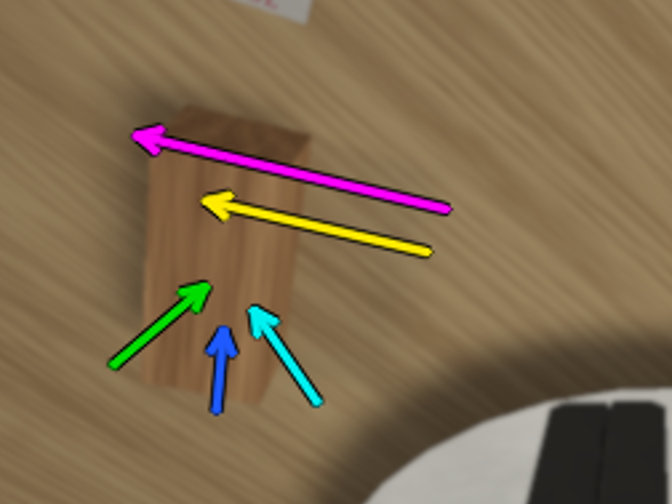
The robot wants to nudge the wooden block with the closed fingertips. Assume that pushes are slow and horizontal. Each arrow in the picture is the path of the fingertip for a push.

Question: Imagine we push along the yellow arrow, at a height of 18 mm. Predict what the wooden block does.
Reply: It slides, and turns counterclockwise by about 30° (seen from above).
